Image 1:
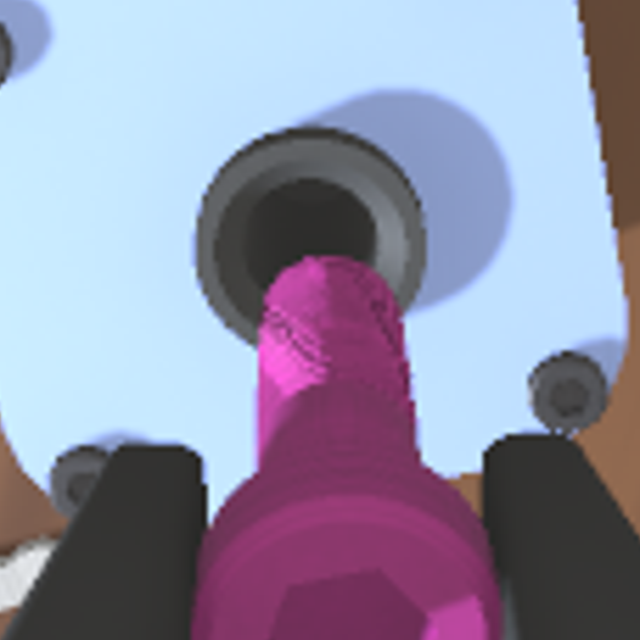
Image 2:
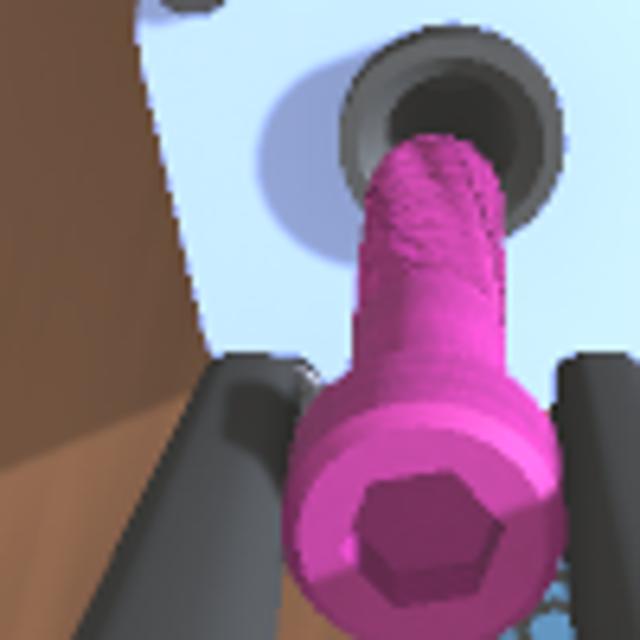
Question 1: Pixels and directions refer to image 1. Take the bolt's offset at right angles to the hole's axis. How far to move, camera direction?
0.7 mm toward the camera.
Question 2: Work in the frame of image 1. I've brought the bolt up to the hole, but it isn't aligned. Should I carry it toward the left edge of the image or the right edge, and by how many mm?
The left edge, 1.5 mm
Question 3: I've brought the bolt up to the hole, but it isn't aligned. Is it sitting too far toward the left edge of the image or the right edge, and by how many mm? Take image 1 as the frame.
The right edge, 1.5 mm
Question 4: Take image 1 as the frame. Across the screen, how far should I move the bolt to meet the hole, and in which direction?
1.5 mm to the left
